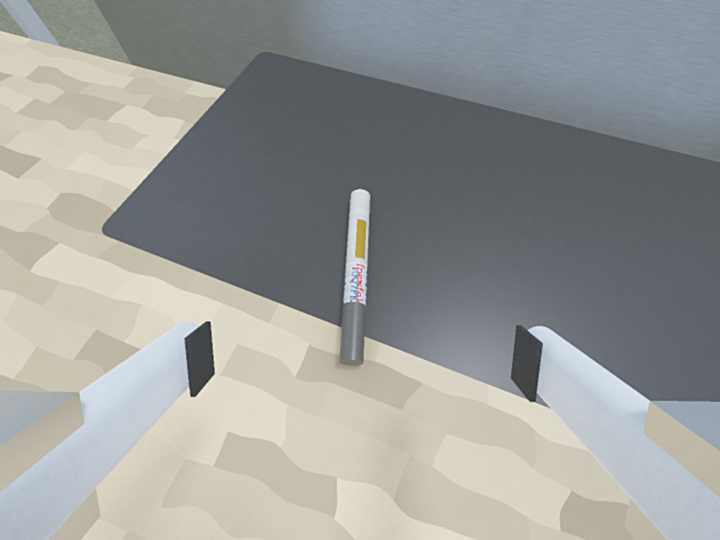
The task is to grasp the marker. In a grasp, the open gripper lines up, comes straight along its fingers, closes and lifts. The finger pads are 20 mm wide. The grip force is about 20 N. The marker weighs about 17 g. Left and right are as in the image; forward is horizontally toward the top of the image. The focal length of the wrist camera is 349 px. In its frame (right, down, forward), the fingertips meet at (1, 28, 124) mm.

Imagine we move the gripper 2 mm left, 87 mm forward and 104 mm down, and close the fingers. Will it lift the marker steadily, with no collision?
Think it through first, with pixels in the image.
Open fingertips: (286, 270) and (430, 271)
Their height above the table: 12 mm
Way in: clear.
The fingers overlap it by 13 mm from their tips.
Width at the pads: 15 mm
Once gripped, the pads press on it head-on.
Weight: about 17 g
Center of mass: (356, 269)
The pads can hold that.
Answer: Yes.

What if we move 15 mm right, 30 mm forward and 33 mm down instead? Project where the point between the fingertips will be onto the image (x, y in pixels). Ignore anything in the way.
(394, 307)

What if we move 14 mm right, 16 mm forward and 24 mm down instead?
(395, 328)

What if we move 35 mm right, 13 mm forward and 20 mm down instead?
(444, 331)

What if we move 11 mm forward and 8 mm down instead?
(362, 327)

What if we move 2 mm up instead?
(362, 347)

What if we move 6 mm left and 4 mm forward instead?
(346, 338)

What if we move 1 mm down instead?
(362, 350)

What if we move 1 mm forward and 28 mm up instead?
(362, 320)
